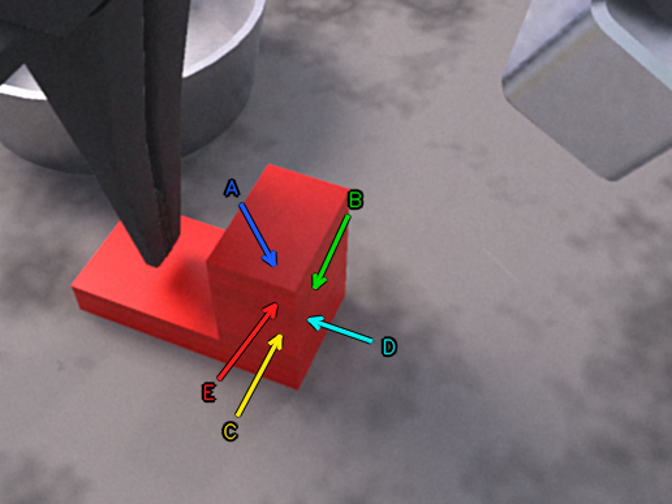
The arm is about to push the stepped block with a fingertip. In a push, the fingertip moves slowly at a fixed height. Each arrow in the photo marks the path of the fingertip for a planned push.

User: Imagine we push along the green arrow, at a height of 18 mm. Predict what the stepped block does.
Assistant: It slides, and turns clockwise by about 30° (seen from above).
